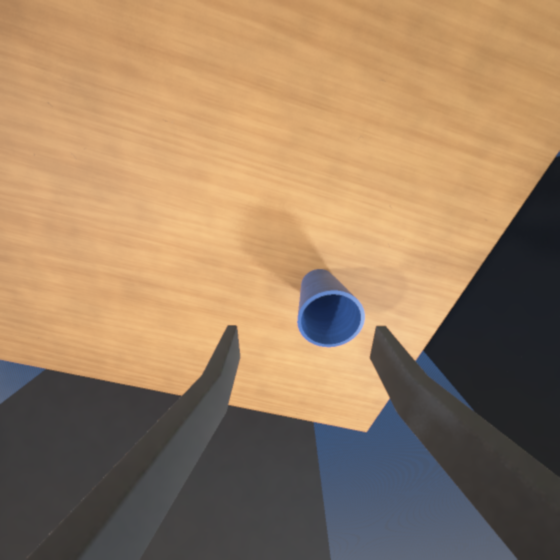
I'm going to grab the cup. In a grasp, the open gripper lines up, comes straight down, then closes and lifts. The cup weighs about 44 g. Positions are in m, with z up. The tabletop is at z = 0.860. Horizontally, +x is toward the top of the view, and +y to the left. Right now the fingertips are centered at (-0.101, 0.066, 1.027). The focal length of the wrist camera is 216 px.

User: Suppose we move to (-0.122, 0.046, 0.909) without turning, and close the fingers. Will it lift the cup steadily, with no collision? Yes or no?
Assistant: No

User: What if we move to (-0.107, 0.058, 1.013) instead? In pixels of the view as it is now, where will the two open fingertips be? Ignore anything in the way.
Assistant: (260, 334) and (376, 335)

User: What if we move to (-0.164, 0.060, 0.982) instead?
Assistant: (264, 367) and (344, 368)
